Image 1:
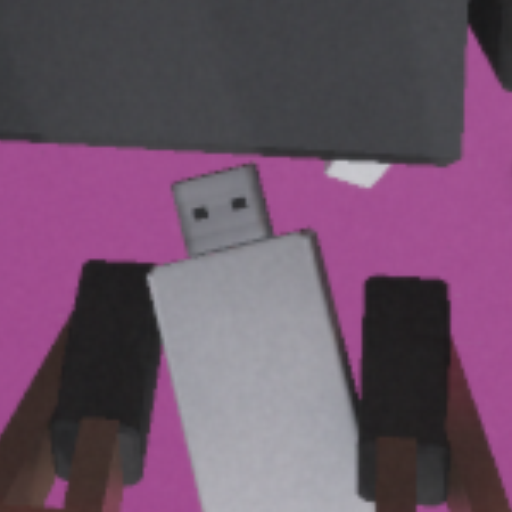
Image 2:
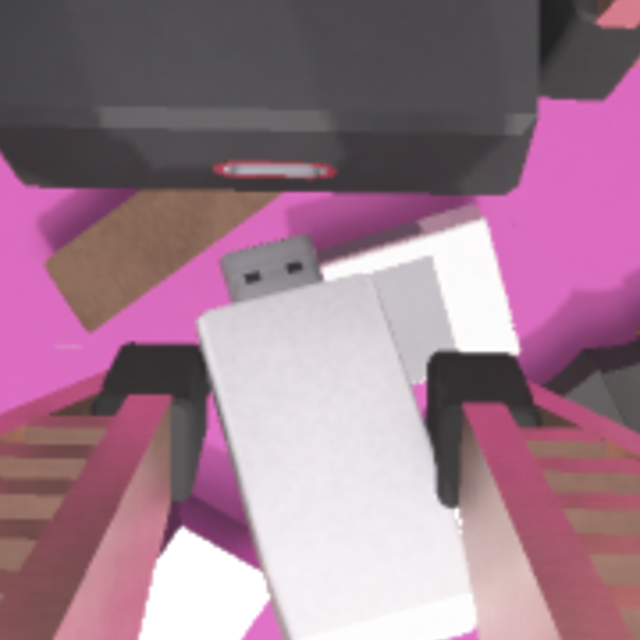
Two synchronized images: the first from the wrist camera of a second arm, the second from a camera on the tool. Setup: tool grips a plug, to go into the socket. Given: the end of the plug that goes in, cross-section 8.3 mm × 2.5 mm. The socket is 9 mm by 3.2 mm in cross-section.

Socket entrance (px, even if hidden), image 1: [219, 106]
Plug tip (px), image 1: [212, 172]
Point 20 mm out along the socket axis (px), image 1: [217, 310]
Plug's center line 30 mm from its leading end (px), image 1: [294, 503]
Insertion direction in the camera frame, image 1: [0.01, -0.98, -0.21]
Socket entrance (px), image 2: [275, 169]
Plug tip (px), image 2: [264, 249]
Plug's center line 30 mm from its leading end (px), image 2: [361, 555]
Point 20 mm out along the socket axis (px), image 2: [267, 398]
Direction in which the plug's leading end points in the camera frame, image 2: [-0.27, -0.80, 0.54]
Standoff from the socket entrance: 6.8 mm
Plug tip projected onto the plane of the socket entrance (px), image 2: [267, 173]
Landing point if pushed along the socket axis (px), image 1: [213, 101]
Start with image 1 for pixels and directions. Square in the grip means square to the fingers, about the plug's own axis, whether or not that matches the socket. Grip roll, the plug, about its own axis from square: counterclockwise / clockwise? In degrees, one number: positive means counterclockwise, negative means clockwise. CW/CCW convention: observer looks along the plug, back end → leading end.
3.2
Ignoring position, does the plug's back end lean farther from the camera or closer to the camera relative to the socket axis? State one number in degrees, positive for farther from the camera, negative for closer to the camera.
-22.9
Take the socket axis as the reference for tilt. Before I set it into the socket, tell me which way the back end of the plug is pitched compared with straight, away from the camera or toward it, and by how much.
Toward the camera by 22.9°
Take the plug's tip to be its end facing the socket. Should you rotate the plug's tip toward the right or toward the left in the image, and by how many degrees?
Toward the right, 14.5°
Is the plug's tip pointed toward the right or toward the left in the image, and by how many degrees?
Toward the left, 14.5°
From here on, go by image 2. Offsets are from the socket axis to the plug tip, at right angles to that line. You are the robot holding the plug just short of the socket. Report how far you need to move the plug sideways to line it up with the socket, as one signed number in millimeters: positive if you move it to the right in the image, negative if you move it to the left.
+0.6 mm
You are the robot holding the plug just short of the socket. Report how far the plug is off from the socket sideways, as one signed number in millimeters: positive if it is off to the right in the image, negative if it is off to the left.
-0.6 mm
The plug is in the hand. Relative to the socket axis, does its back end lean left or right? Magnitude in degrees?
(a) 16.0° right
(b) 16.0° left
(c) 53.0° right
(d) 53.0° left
a
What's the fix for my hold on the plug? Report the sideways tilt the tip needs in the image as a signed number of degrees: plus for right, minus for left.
16.0°
